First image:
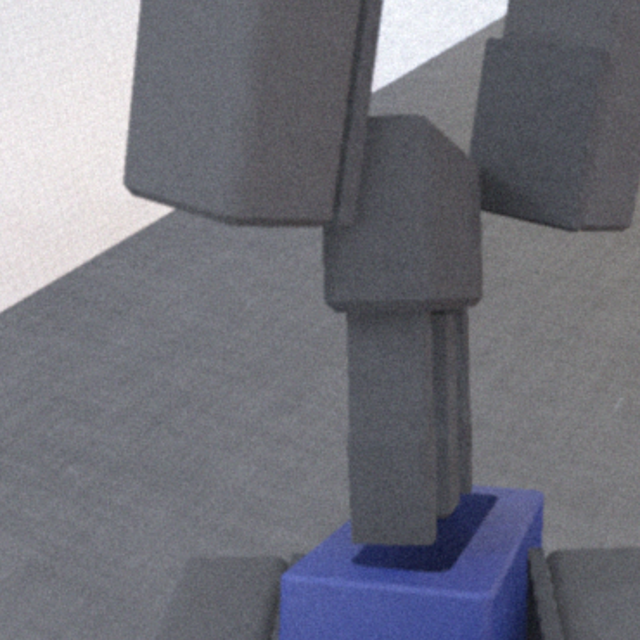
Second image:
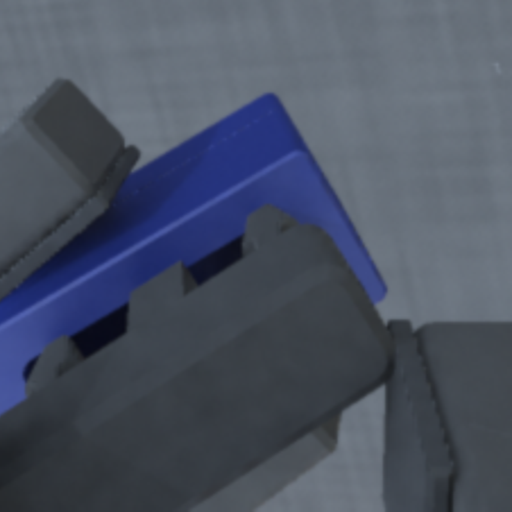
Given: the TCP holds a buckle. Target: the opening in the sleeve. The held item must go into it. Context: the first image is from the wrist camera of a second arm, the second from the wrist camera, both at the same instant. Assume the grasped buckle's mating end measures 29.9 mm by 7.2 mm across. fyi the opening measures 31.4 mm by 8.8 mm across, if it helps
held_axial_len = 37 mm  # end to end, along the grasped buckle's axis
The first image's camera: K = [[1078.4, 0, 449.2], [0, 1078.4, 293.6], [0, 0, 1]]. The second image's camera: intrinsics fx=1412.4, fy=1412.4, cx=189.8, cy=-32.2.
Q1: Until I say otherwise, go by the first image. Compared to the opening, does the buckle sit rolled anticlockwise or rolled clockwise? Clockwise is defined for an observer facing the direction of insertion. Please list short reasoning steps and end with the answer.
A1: Across its leading end, its midline runs from (383, 513) to (454, 513)
Matched to the opening, that would run from (383, 512) to (454, 513)
So it's rolled about 2° anticlockwise
Final answer: anticlockwise
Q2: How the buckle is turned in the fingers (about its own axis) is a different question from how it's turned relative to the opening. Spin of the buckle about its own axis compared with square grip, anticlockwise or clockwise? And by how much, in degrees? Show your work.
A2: Across its leading end, its midline runs from (383, 513) to (454, 513)
Square in the fingers, that would run from (392, 509) to (446, 517)
So it's rolled about 32° anticlockwise
Final answer: 32° anticlockwise
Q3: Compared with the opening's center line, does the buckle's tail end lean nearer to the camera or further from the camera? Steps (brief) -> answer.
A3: If it were straight, the buckle would be seen about 77° from end-on
It's seen about 79° from end-on
Its tail end leans 79 - 77 = 2° further from the camera, so its leading end points nearer to the camera
Final answer: further
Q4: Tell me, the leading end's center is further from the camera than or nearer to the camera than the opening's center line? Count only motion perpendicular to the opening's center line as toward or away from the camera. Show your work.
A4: The first image: leading end at (418, 513), opening at (434, 525)
The second image: leading end at (175, 305), opening at (174, 324)
Let g be the gap along the axis, d the offset away from the first image's camera, and s the offset to the right in the first image
s ≈ -1.6 mm
In the first image it looks 1.1 mm out along the axis: 0.97 g + 0.24 d = 1.1
In the second image it looks 0.3 mm across the axis (right is positive): 0.78 d + 0.62 s = 0.3
Solving: g = 0.7 mm, d = 1.7 mm
Final answer: further
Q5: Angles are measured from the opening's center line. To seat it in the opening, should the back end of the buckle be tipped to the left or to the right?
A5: right
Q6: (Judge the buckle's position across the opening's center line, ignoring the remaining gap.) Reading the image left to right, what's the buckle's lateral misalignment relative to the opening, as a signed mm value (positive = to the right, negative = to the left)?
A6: -1.6 mm
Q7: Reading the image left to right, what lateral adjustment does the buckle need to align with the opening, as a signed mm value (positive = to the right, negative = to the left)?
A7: +1.6 mm
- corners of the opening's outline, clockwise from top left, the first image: (345, 564), (424, 489), (501, 495), (447, 574)
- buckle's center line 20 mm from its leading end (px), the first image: (414, 312)
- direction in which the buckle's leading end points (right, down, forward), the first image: [0.02, 1.00, 0.00]
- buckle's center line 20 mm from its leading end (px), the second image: (178, 367)
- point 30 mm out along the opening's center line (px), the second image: (182, 456)
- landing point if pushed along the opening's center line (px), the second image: (175, 303)
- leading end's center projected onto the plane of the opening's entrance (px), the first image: (418, 520)
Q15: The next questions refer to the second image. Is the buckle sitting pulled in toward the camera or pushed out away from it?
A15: Pulled in toward the camera, 2.2 mm.
